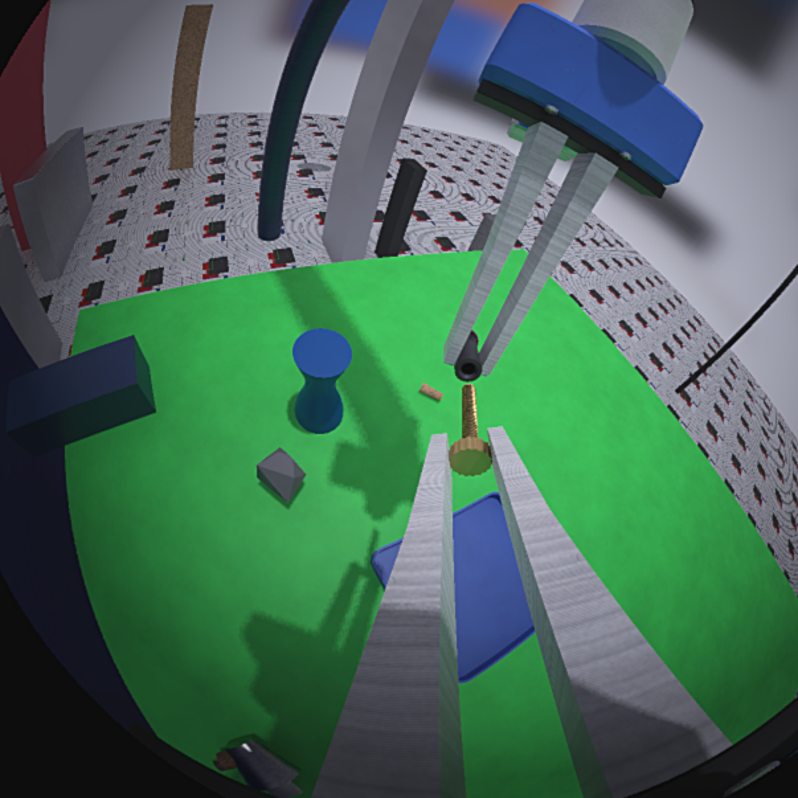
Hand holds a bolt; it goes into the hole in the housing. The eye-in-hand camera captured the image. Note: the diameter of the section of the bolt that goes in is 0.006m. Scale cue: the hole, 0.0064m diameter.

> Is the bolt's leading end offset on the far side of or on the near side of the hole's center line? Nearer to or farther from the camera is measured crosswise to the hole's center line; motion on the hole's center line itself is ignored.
Far side
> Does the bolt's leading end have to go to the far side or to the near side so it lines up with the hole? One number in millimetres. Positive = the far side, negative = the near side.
-3.5
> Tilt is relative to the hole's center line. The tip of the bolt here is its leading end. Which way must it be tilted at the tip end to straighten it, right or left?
left
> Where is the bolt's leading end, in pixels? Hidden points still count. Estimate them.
[468, 388]
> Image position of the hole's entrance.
[468, 370]
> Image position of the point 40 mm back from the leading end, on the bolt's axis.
[470, 459]
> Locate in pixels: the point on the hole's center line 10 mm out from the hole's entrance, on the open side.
[470, 383]
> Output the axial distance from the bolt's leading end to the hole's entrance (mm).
8.7 mm
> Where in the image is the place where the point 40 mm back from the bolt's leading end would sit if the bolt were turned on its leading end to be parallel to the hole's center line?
[479, 458]
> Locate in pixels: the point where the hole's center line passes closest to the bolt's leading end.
[470, 382]
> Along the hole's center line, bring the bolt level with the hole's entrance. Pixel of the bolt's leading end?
[467, 377]
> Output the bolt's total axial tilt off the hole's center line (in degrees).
4°
